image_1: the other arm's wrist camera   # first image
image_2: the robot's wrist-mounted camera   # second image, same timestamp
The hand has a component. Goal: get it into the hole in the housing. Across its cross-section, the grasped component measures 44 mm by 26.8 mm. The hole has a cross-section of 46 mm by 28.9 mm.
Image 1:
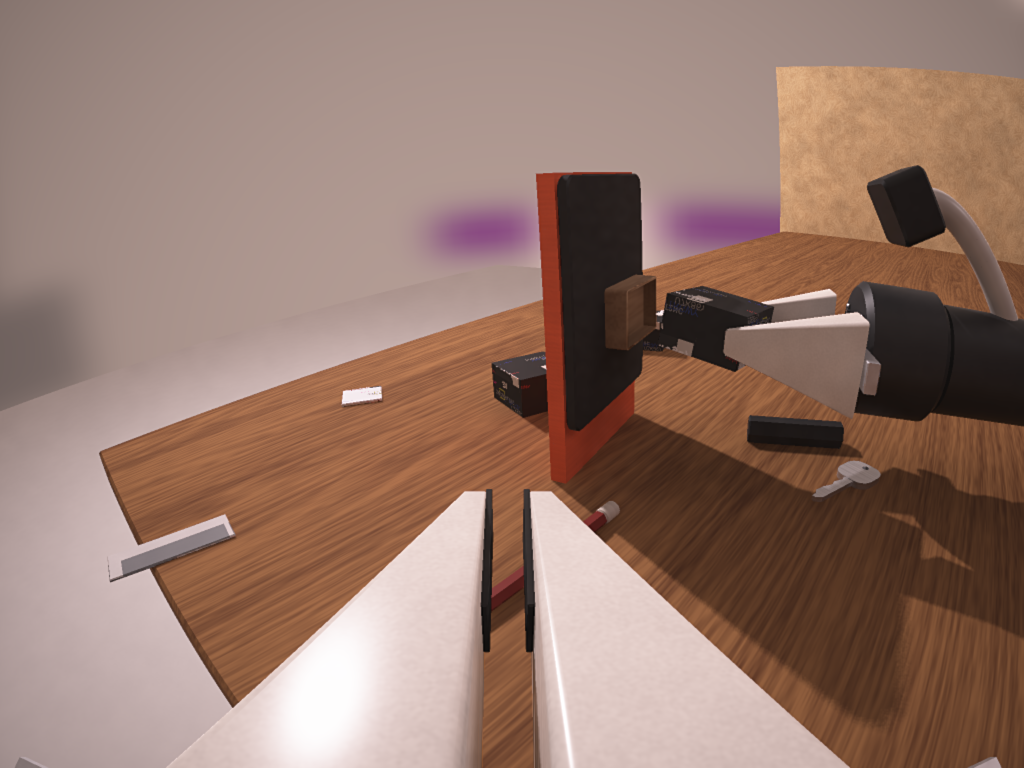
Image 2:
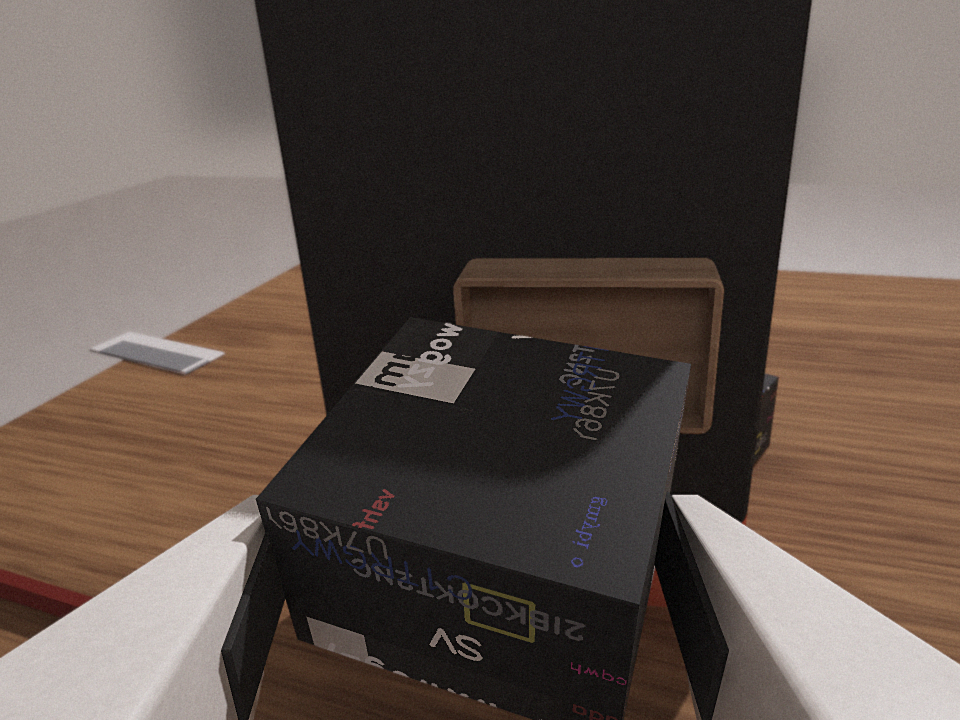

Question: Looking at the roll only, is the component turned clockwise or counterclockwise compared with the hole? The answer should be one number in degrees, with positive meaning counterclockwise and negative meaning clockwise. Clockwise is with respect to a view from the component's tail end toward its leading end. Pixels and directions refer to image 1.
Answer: -4
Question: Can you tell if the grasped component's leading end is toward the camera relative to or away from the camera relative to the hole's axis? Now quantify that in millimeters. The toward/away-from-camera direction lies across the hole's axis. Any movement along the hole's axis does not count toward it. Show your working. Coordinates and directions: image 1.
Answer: Image 1: leading end at (681,313), hole at (643,311)
Image 2: leading end at (540,407), hole at (583,358)
Let g be the gap along the axis, d the offset away from image 1's camera, and s the offset downward in image 1
s ≈ -0.6 mm
In image 1 it looks 20.2 mm out along the axis: 0.95 g + 0.32 d = 20.2
In image 2 it looks -5.9 mm across the axis (right is positive): 0.99 d - 0.16 s = -5.9
Solving: g = 23.3 mm, d = -6.1 mm
Answer: Toward, 6.1 mm
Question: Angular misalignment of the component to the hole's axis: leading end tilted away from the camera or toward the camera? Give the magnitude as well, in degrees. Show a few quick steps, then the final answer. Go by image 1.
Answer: If it were straight, the component would be seen about 75° from end-on
It's seen about 67° from end-on
Its tail end leans 75 - 67 = 8° toward the camera, so its leading end points away from the camera
Answer: Away, 8 degrees
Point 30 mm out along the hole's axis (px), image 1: (695,316)
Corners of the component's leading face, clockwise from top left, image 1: (666,292), (702,285), (693,331), (657,345)
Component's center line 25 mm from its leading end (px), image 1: (724,327)
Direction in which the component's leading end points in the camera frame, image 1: [-0.73, -0.33, 0.60]
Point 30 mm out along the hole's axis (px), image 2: (574,441)
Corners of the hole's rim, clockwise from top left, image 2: (460,286), (715,287), (703,428), (470,419)
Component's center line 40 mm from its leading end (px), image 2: (447,605)
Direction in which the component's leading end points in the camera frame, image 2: [0.35, -0.54, 0.76]
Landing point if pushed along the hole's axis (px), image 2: (553,347)
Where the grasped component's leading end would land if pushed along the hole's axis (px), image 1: (639,309)
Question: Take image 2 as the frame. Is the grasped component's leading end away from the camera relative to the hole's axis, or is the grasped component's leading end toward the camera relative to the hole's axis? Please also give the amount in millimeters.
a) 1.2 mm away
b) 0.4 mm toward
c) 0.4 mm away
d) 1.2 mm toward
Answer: d
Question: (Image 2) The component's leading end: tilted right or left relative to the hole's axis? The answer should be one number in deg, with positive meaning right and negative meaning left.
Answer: 9
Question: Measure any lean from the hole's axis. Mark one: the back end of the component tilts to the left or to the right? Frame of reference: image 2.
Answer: left
